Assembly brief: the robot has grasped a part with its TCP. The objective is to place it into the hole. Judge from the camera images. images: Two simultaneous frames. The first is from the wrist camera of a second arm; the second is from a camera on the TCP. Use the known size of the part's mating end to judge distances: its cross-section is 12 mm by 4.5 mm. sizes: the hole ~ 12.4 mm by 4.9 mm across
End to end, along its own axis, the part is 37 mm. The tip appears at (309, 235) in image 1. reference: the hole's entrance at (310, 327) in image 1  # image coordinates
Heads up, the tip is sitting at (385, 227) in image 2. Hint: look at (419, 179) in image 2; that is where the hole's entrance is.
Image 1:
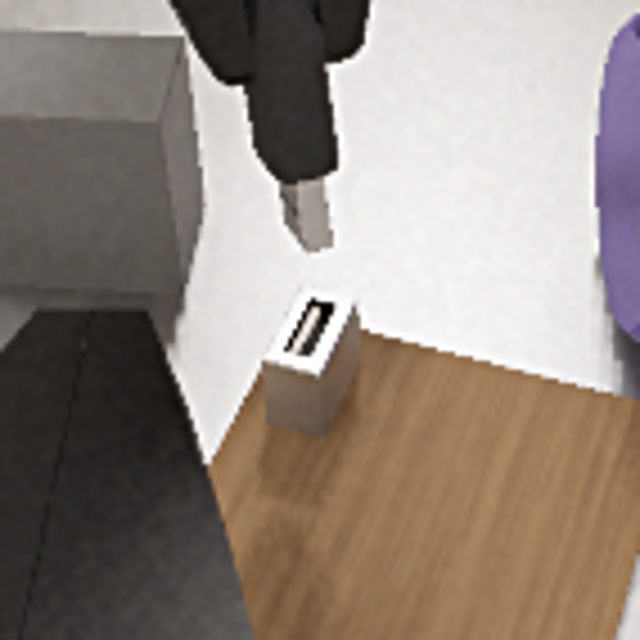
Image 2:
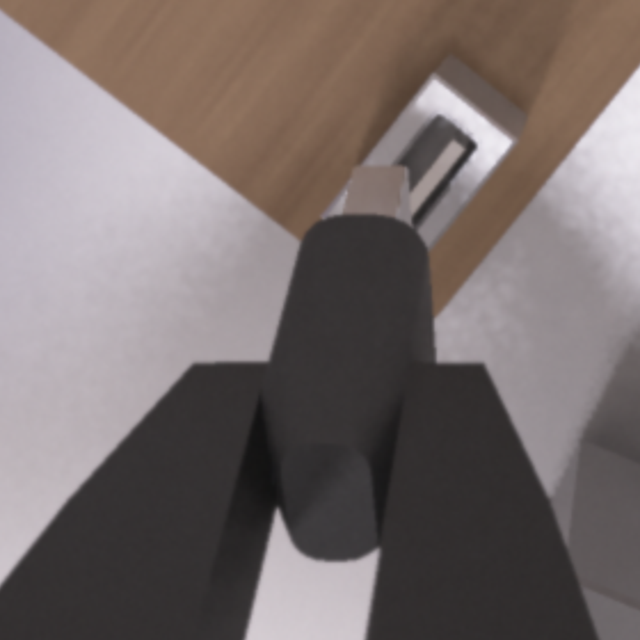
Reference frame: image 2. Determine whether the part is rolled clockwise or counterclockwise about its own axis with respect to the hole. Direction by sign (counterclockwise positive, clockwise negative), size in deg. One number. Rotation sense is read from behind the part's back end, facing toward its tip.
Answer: 39

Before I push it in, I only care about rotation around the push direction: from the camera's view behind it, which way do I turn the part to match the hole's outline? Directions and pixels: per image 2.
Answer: Clockwise

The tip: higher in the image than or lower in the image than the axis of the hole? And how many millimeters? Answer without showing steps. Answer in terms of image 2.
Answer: lower, 0.7 mm

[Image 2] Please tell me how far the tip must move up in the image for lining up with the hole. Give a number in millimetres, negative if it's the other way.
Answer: 0.7

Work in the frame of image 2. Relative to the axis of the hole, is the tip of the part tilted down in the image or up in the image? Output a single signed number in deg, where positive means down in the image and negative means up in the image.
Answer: -19
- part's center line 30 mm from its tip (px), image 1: (278, 39)
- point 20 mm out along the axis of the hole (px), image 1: (306, 235)
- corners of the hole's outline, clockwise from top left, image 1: (310, 297), (339, 304), (311, 359), (281, 351)
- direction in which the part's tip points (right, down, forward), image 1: [0.13, 0.85, 0.51]
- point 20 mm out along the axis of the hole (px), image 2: (391, 221)
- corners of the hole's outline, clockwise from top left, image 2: (438, 111), (480, 144), (399, 246), (358, 213)
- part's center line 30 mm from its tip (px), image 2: (342, 439)
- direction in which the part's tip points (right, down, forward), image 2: [-0.02, -0.59, 0.81]
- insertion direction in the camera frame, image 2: [-0.01, -0.30, 0.95]
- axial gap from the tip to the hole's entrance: 19.0 mm
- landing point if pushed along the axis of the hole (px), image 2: (412, 187)
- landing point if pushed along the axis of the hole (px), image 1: (313, 323)
